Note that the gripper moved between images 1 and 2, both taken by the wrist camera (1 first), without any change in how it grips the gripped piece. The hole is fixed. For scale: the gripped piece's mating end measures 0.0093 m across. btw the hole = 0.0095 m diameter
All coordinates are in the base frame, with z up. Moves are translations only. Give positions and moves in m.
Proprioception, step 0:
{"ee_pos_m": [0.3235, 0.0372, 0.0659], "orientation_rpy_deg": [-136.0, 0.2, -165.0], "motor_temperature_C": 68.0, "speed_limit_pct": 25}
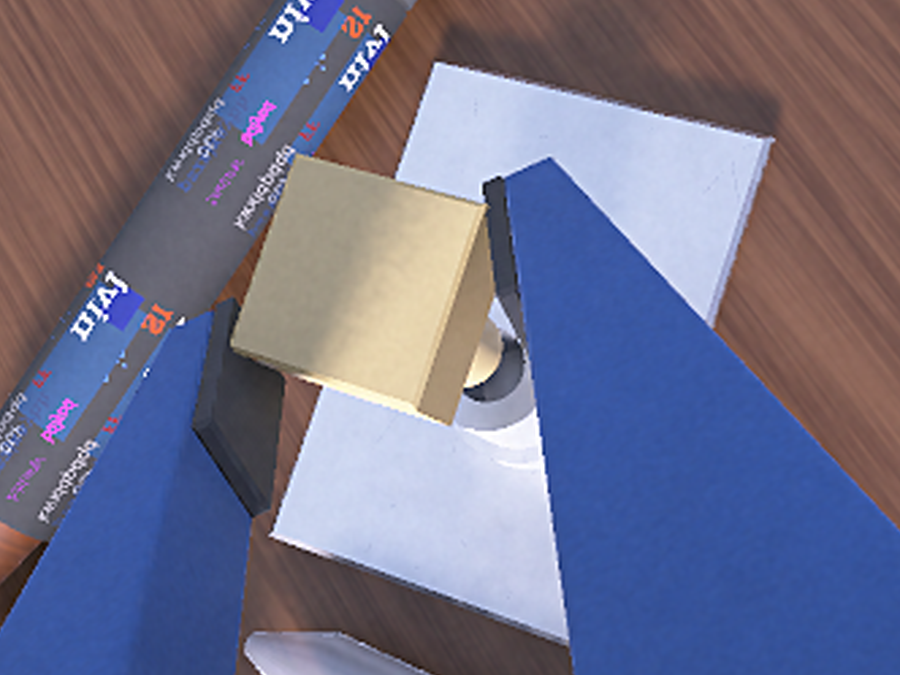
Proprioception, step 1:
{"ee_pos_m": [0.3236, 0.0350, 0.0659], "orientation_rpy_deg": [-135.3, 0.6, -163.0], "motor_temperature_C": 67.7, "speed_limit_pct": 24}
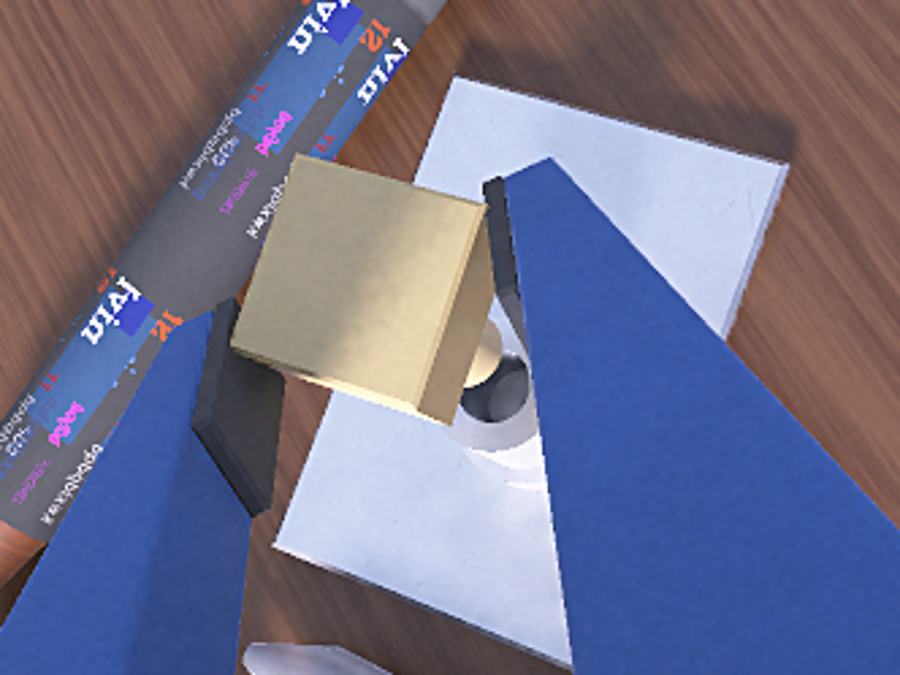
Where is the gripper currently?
[0.3236, 0.0350, 0.0659]
